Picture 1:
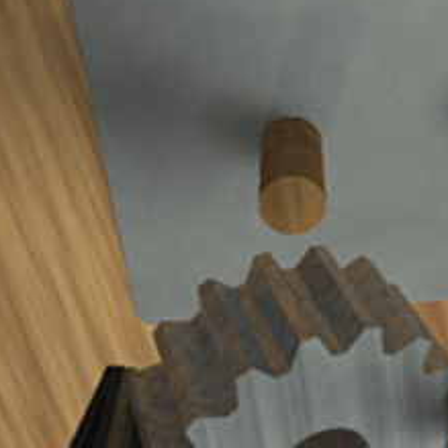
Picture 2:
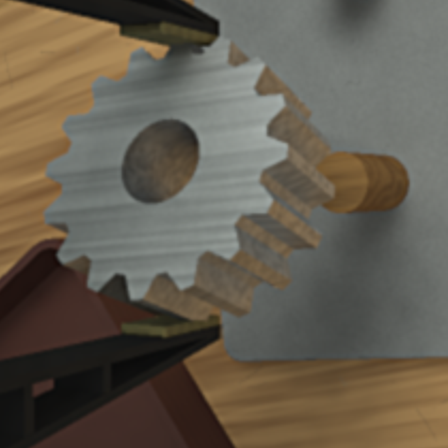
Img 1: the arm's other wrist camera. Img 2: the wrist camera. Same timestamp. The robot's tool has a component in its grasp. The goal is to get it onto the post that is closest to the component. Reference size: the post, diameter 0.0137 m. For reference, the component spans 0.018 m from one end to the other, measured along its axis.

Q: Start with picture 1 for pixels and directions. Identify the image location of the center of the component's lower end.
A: (274, 376)

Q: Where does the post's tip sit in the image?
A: (292, 206)

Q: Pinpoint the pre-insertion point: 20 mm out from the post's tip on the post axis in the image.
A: (293, 271)

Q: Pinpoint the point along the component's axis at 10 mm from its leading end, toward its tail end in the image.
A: (299, 428)

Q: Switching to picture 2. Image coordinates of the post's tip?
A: (339, 182)

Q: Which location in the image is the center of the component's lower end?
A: (216, 199)

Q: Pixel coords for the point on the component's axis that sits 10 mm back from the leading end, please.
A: (185, 178)

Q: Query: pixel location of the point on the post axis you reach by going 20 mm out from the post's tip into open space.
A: (295, 182)

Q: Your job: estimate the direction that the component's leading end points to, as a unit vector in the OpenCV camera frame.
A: [0.36, 0.31, 0.88]

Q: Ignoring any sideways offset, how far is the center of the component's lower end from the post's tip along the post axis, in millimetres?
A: 45.8 mm

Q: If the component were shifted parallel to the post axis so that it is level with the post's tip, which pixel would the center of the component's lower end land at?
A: (333, 196)

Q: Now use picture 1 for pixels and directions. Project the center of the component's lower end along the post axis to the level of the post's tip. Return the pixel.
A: (277, 199)

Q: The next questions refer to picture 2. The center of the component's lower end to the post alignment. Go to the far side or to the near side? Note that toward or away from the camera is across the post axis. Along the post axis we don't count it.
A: near side

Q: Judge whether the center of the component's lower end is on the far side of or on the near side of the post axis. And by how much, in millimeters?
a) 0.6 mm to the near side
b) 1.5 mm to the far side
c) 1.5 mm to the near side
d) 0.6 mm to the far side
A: b

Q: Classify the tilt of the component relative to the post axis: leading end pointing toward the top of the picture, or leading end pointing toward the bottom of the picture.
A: down

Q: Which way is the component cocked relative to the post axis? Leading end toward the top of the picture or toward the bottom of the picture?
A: down
